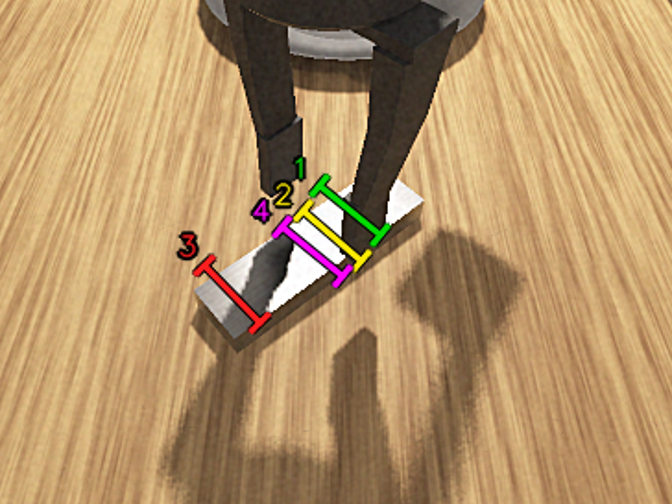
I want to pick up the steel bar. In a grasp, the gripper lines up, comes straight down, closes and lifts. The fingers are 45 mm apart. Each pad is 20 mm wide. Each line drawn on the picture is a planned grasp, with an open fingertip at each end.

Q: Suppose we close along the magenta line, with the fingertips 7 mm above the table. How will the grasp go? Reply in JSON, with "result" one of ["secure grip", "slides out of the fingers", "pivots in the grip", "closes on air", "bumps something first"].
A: {"result": "secure grip"}
